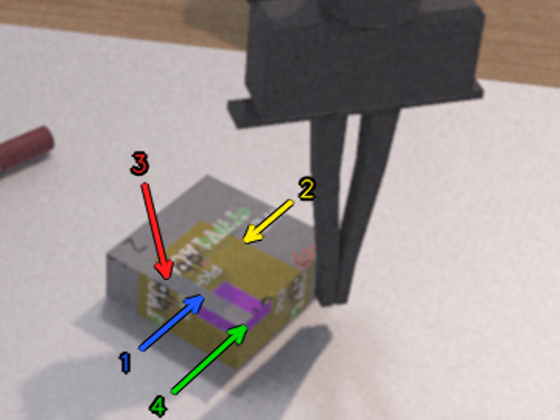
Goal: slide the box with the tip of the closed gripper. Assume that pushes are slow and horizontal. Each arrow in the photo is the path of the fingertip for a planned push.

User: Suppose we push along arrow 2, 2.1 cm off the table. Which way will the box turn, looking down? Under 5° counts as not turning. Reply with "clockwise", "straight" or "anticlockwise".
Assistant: straight
